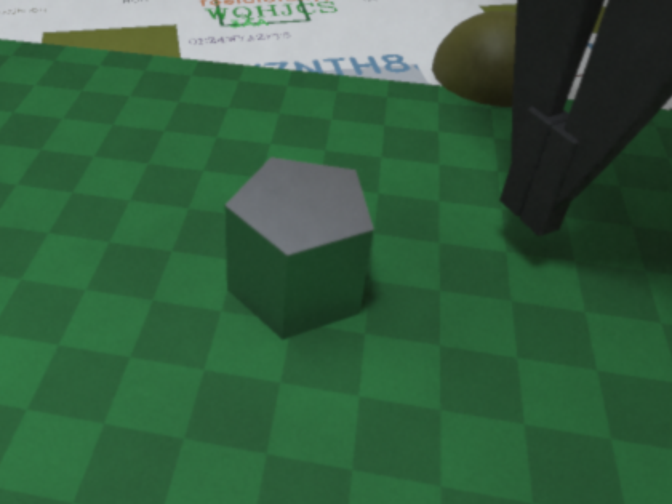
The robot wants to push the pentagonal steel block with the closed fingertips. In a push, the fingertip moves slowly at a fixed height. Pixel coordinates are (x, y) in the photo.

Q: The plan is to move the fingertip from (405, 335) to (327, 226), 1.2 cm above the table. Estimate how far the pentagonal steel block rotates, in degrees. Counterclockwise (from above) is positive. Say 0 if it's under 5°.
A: 64
